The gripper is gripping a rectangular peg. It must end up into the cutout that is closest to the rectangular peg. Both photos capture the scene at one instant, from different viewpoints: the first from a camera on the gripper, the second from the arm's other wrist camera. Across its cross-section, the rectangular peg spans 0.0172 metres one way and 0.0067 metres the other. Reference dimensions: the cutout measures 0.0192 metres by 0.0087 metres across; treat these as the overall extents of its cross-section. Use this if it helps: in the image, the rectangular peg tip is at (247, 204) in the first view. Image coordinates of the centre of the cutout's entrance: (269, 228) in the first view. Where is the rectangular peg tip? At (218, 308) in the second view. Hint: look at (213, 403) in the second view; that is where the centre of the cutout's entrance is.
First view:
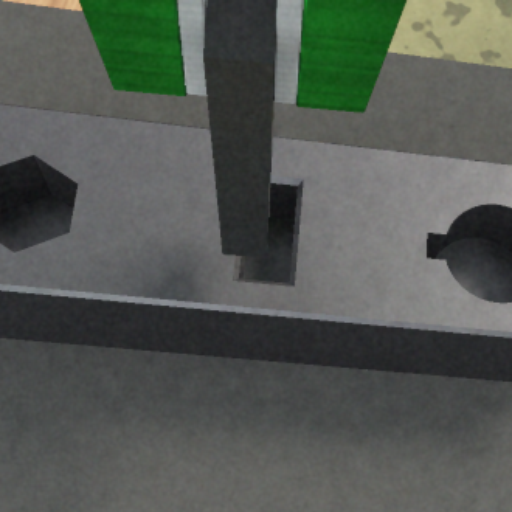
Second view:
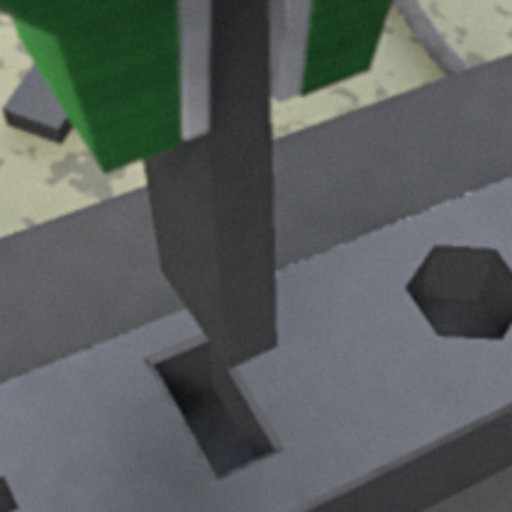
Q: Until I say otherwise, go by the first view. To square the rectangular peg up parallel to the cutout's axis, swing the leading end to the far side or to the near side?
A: Near side

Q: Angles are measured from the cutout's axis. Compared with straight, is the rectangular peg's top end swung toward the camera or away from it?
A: The top end is swung toward the camera.

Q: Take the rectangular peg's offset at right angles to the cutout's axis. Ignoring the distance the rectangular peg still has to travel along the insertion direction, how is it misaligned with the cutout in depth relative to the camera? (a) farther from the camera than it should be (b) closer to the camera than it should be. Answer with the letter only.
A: b

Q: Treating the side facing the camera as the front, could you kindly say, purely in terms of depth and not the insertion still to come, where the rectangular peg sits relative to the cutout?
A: In front of it
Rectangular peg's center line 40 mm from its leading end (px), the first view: (244, 50)
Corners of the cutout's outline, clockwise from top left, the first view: (249, 177), (298, 183), (289, 281), (238, 276)
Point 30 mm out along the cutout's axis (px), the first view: (271, 129)
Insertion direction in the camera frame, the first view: [-0.14, 0.31, 0.94]
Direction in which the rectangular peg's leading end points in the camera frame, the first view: [-0.15, 0.24, 0.96]
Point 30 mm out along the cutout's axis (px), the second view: (206, 269)
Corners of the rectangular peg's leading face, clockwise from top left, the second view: (161, 271), (208, 250), (277, 346), (228, 370)
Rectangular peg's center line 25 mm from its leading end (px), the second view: (203, 159)
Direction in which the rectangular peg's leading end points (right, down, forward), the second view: [-0.07, 0.48, 0.87]
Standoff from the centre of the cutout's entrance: 15.1 mm
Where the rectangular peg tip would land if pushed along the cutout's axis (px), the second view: (220, 371)
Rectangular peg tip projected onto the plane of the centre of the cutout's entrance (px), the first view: (248, 247)

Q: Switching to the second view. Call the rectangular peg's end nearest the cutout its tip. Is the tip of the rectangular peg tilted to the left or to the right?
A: The tip is tilted to the right.

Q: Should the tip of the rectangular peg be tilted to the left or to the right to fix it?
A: The tip should be tilted to the left.

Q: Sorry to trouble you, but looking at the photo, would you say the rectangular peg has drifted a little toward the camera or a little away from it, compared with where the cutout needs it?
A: away

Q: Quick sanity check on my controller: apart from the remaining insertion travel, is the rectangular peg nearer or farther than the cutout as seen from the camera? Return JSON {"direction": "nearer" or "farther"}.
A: {"direction": "farther"}

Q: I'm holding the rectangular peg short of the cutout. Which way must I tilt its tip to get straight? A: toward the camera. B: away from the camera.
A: B

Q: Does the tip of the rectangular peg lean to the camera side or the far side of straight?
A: It leans to the camera side, by 3°.
